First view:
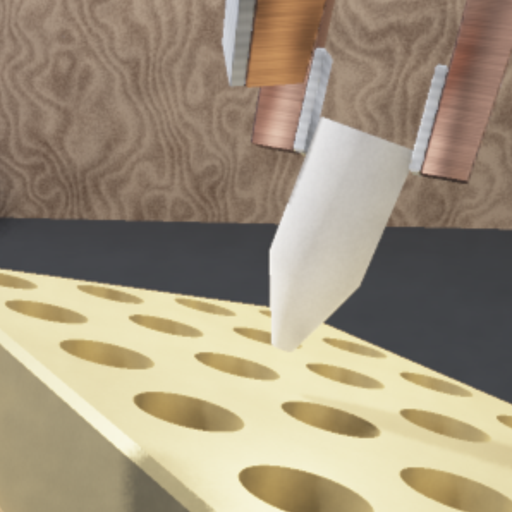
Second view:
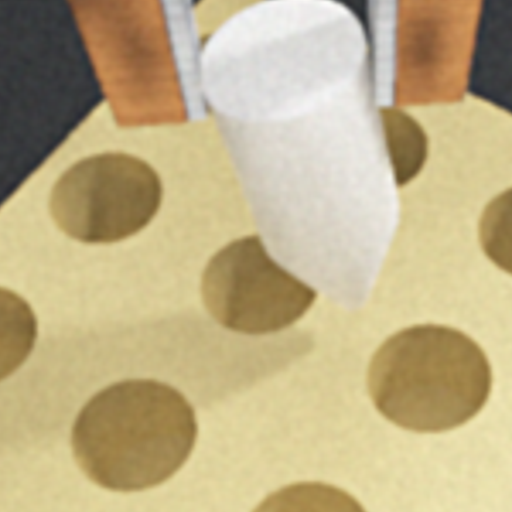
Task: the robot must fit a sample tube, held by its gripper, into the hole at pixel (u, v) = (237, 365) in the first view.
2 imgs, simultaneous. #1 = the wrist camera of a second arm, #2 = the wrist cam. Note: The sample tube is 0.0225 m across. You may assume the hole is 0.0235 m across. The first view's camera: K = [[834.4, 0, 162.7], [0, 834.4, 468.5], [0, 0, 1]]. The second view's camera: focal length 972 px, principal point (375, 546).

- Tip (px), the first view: (282, 347)
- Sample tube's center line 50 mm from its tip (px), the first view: (366, 139)
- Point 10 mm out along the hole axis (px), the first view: (246, 329)
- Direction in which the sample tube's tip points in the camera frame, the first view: [-0.31, 0.85, 0.42]
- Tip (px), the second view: (352, 298)
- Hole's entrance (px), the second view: (429, 377)
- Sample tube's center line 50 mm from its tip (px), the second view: (282, 64)
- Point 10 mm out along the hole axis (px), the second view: (429, 347)
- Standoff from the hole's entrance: 10.2 mm
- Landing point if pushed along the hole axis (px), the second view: (355, 330)
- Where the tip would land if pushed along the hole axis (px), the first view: (271, 387)

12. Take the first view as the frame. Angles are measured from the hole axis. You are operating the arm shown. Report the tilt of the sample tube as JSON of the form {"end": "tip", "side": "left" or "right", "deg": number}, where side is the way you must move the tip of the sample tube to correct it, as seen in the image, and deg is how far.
{"end": "tip", "side": "right", "deg": 6}

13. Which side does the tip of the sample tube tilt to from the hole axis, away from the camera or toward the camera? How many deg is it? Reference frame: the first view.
Away, 4 degrees

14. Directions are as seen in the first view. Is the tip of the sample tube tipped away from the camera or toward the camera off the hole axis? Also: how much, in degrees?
Away, 4 degrees

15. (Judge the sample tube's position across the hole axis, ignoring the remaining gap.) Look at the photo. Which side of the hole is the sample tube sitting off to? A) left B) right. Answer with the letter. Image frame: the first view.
B

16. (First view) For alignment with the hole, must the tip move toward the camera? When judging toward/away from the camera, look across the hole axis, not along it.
No

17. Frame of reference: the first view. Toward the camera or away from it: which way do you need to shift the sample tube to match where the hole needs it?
Away
